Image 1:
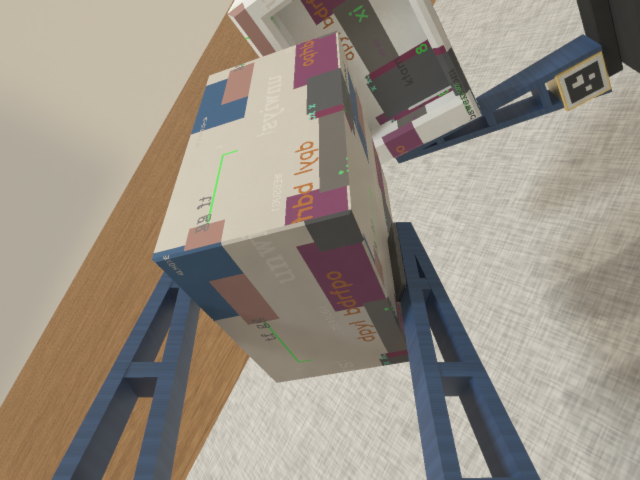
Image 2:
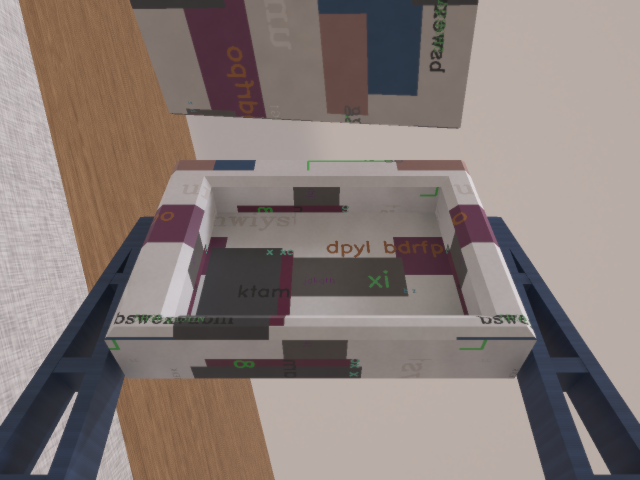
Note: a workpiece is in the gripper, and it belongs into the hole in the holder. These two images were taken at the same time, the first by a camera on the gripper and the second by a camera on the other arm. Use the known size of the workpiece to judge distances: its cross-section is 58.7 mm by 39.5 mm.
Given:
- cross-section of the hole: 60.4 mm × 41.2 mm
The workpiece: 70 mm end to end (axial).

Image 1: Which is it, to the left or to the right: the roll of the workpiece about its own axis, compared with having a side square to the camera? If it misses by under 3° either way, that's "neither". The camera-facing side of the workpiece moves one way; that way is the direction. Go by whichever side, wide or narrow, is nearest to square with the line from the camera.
Left
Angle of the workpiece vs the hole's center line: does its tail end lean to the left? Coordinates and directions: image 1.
No
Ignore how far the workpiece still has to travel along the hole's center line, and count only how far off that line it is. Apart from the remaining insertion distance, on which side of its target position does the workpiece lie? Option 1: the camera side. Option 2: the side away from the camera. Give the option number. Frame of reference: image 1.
2
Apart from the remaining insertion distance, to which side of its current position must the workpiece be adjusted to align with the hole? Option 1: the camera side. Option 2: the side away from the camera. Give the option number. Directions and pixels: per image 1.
1
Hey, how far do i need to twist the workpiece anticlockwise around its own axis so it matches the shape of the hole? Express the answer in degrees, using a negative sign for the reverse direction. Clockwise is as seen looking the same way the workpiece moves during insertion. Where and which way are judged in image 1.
14.3
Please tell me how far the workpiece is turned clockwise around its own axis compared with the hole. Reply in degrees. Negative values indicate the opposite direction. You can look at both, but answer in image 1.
14.3
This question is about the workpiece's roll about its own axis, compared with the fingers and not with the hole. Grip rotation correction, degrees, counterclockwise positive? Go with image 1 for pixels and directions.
-21.5°
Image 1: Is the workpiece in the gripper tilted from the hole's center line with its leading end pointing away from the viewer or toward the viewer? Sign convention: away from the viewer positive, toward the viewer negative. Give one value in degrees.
-4.2
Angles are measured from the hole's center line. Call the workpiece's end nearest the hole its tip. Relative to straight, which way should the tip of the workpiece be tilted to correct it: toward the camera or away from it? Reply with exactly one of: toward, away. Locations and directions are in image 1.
away
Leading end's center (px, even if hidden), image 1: (307, 134)
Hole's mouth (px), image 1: (368, 62)
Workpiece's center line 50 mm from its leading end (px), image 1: (305, 250)
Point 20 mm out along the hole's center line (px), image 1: (370, 88)
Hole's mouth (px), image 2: (327, 235)
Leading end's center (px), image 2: (327, 77)
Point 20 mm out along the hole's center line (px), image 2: (328, 162)
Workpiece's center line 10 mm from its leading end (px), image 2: (323, 31)
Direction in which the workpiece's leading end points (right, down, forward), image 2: [0.09, 0.72, 0.69]
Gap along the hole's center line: 26.5 mm
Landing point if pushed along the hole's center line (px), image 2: (326, 173)
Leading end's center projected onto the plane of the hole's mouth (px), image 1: (312, 96)
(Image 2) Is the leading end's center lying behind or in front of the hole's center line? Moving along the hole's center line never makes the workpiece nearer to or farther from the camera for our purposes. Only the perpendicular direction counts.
Behind
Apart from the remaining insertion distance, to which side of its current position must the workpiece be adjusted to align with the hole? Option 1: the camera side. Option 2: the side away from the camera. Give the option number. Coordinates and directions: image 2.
1
